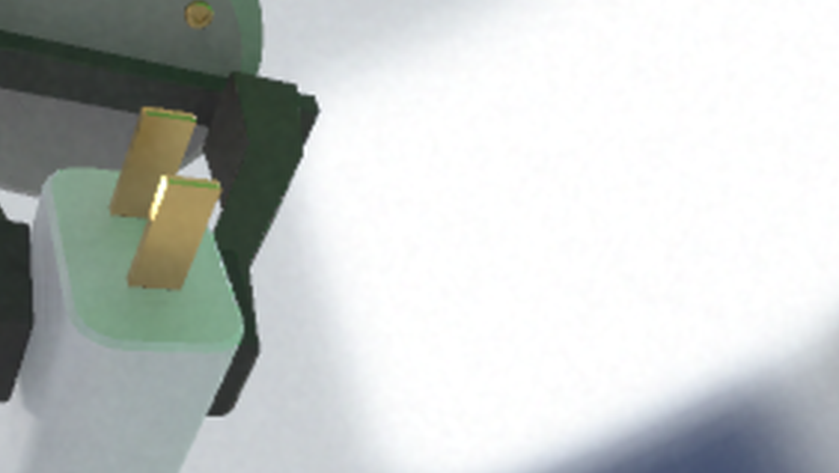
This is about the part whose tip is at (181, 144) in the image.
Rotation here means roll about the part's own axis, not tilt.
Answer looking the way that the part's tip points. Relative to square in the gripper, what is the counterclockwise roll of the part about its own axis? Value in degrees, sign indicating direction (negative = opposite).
-5
